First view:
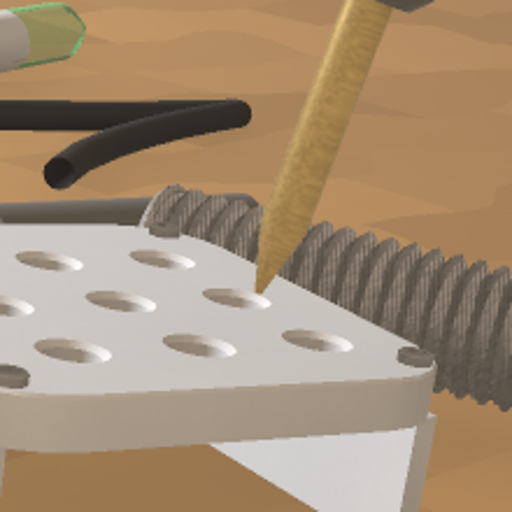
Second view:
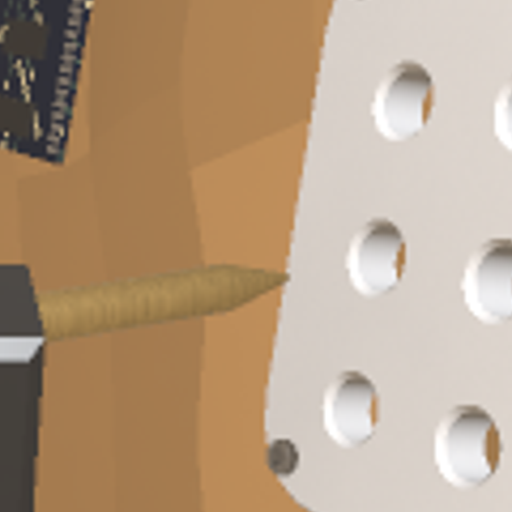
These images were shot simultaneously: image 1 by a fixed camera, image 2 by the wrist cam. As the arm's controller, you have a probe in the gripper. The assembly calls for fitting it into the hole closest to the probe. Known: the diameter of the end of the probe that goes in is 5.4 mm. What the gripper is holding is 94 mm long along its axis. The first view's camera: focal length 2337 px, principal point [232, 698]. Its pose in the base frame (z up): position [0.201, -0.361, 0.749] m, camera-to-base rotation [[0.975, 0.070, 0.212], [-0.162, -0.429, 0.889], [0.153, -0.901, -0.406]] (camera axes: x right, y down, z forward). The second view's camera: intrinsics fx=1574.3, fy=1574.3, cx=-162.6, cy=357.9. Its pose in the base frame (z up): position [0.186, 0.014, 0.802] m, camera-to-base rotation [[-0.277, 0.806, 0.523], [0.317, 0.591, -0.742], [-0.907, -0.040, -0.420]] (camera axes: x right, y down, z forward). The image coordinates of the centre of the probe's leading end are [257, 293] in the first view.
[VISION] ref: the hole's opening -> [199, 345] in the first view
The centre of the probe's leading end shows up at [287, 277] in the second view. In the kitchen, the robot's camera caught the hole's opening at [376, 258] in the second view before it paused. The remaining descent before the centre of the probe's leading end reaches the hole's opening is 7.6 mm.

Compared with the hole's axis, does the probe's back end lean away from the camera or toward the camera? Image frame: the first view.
Away

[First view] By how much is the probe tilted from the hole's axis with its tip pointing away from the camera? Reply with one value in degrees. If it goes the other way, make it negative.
-5

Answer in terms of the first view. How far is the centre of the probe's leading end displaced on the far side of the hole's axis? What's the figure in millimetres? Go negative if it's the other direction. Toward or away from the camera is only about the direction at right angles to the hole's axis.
-2.0

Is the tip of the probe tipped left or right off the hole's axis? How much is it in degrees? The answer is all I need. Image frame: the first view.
12 degrees left

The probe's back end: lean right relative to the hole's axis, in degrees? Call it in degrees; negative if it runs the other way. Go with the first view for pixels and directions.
12
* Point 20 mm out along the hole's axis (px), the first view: [225, 173]
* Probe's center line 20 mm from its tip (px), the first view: [322, 124]
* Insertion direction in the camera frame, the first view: [-0.15, 0.90, 0.41]
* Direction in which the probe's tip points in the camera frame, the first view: [-0.35, 0.88, 0.32]
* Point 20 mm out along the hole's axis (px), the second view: [231, 245]
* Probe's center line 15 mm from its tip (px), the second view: [171, 296]
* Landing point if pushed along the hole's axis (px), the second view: [340, 281]
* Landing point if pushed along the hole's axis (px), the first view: [247, 358]

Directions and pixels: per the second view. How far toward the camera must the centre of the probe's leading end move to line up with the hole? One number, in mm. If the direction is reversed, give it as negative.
5.2

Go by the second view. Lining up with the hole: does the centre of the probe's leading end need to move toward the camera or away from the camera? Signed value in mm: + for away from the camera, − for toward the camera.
-5.2
